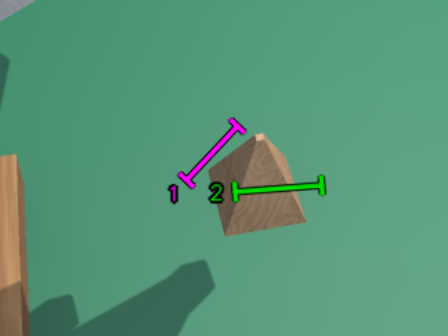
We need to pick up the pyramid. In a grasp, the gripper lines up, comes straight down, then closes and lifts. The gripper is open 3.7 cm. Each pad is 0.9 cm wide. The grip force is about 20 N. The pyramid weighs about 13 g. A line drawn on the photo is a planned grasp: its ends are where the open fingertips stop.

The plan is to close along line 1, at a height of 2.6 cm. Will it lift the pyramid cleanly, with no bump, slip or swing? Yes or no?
No
